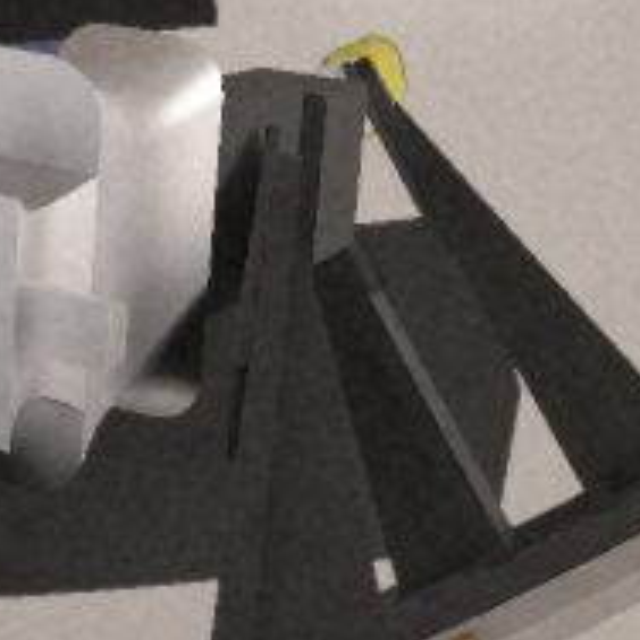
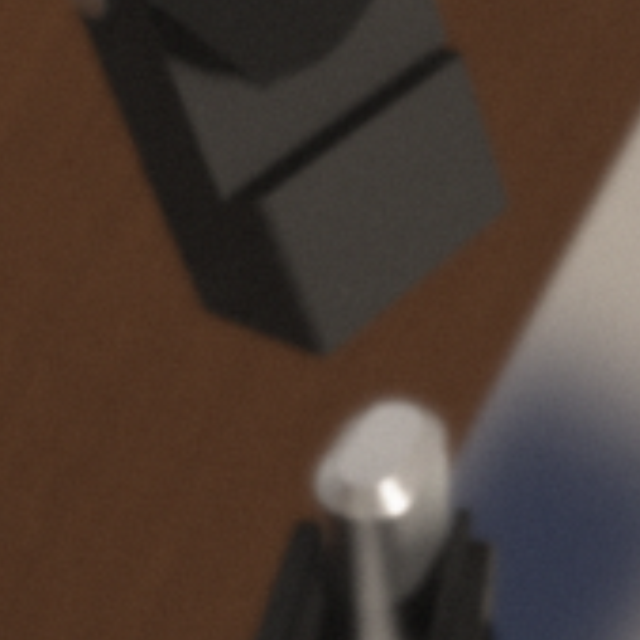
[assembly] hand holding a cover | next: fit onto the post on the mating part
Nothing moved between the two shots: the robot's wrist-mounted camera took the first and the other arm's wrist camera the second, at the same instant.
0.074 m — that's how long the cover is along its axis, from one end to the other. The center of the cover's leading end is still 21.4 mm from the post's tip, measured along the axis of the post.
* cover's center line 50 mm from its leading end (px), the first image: (84, 239)
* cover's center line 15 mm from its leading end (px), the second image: (290, 83)
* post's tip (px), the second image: (380, 443)
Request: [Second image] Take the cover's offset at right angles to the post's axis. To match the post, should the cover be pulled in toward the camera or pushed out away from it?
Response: Pushed out
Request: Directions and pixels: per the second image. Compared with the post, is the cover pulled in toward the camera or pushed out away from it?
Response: Pulled in
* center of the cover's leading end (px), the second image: (356, 259)
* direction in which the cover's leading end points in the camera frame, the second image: [0.22, 0.82, 0.53]
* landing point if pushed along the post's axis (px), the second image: (371, 459)
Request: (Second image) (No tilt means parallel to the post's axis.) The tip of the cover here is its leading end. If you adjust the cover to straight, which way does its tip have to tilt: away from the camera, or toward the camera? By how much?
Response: Away from the camera, 8.8 degrees
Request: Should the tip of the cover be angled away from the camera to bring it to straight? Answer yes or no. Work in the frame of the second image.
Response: yes
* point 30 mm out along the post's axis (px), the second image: (361, 151)
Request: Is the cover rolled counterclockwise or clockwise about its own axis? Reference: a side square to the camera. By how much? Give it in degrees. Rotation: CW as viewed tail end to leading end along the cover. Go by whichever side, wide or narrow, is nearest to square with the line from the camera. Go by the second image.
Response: counterclockwise, 32.0°
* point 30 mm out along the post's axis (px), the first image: (291, 147)
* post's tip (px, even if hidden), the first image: (317, 125)
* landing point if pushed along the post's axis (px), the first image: (321, 138)
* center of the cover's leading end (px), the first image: (304, 155)
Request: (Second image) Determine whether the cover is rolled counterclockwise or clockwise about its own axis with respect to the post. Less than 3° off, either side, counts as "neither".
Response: clockwise
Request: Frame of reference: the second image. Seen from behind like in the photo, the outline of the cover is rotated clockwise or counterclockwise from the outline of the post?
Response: clockwise
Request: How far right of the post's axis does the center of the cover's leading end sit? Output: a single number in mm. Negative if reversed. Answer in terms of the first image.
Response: 1
